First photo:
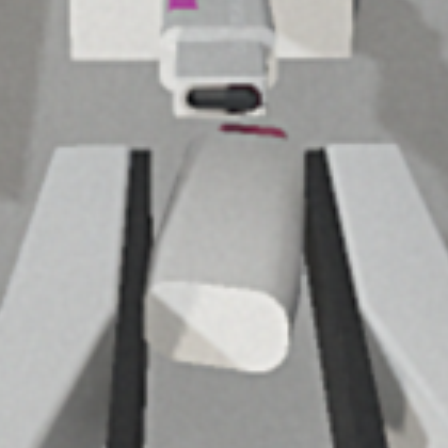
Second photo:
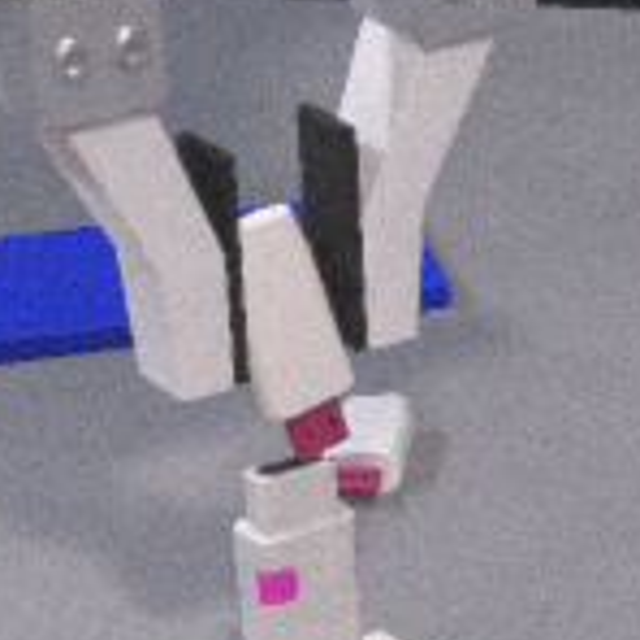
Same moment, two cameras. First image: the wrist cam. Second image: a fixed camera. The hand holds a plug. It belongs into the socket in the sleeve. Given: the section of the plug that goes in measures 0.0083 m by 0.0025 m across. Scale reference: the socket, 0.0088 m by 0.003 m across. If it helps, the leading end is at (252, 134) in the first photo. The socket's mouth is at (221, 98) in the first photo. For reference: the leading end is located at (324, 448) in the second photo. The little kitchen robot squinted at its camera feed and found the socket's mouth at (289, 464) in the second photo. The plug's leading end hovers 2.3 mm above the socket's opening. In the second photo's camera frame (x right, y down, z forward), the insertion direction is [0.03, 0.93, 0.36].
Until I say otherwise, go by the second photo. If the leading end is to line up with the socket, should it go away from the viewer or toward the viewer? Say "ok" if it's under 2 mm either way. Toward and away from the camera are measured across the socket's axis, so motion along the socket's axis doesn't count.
ok

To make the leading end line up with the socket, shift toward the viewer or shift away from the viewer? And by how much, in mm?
Away, 1 mm

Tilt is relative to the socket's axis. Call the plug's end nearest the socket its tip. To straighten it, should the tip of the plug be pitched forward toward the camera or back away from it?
The tip should be pitched back away from the camera.

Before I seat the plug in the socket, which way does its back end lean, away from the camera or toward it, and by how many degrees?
Away from the camera, by 5 degrees.

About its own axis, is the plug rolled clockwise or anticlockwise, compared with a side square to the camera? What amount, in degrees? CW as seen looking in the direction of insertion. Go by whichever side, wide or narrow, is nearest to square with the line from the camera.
Unclear from this view: somewhere between 1 degree anticlockwise and 33 degrees anticlockwise. A closer look or another angle would help.

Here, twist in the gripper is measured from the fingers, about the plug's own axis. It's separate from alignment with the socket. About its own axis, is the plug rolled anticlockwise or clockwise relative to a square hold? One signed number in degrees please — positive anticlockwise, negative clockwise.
-1
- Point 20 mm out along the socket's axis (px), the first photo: (229, 226)
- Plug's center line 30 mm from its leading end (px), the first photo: (218, 306)
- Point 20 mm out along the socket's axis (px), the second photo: (277, 324)
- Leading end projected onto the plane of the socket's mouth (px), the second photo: (325, 464)
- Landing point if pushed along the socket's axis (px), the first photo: (251, 121)

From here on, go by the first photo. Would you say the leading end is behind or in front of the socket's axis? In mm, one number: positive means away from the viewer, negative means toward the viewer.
3

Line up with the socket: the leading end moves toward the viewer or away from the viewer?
Toward

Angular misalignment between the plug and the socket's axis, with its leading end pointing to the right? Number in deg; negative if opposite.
9

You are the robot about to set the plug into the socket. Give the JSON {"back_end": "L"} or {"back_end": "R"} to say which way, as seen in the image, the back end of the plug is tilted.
{"back_end": "L"}
